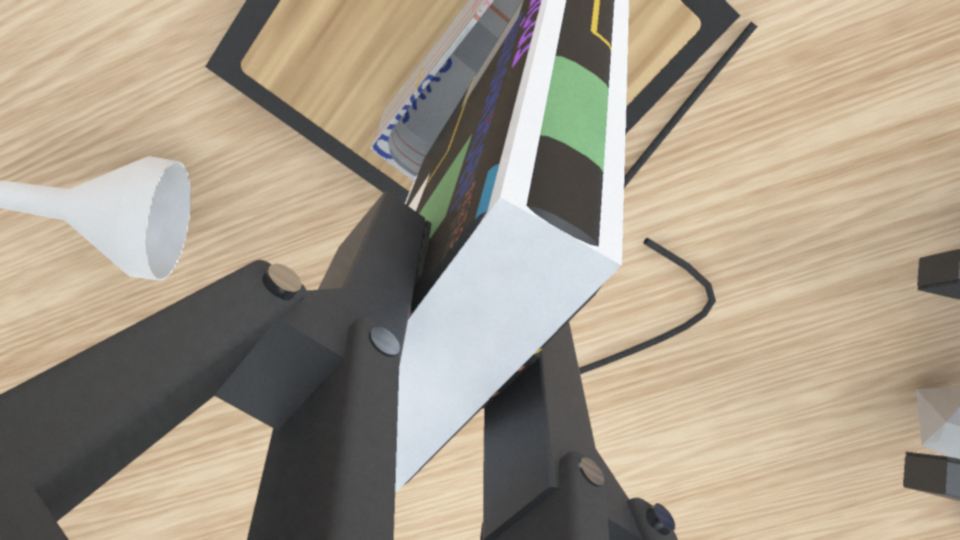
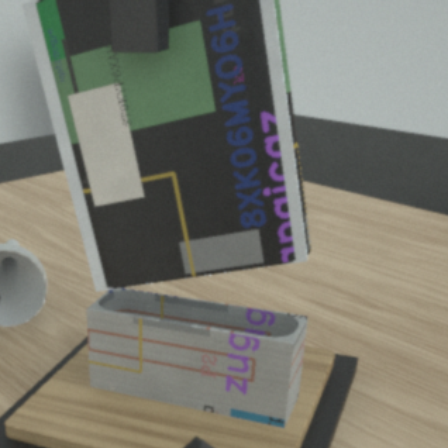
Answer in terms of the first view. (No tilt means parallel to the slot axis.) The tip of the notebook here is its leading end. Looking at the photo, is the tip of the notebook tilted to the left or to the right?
To the right.
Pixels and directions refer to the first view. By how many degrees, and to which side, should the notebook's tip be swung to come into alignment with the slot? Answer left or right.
9.2 degrees, left
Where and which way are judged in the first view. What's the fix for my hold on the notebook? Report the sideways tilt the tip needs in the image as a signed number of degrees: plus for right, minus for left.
-9.2°
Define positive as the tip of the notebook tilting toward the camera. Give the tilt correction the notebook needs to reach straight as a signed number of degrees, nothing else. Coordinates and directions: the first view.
-9.7
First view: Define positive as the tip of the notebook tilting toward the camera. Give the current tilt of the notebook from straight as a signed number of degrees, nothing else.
9.7
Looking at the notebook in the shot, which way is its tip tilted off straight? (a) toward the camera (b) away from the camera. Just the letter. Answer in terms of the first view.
a
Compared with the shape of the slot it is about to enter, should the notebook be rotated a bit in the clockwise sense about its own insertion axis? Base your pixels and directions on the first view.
Yes
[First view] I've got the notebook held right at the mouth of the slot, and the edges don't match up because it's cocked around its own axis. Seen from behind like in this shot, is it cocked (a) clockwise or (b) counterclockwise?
b
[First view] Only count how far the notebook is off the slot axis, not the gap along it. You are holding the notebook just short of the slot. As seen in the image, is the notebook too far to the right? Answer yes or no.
Yes
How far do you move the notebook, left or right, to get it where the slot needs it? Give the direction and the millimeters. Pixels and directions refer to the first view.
6.4 mm left
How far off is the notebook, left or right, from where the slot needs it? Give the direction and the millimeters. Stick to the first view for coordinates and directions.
6.4 mm right
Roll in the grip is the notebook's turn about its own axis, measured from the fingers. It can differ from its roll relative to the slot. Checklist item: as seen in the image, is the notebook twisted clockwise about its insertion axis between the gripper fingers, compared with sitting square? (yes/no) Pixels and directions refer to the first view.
No
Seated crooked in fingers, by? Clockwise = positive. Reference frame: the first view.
-9.0°
